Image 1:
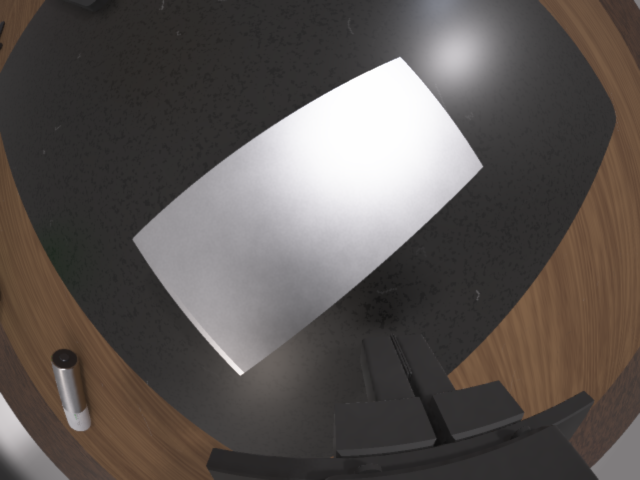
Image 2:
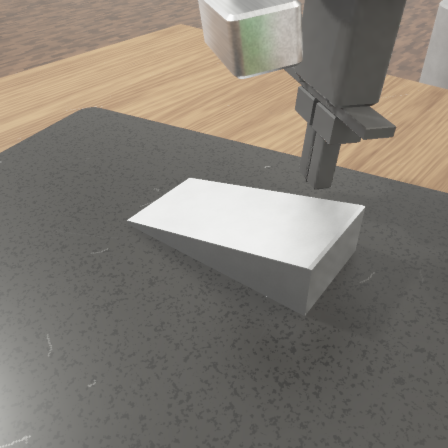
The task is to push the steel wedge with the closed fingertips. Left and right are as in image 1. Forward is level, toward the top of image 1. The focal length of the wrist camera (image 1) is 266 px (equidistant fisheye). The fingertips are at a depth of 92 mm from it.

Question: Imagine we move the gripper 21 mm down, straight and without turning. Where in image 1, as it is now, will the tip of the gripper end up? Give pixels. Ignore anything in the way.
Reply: [380, 324]

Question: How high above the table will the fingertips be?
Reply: -7 mm

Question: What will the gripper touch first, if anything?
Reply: The table
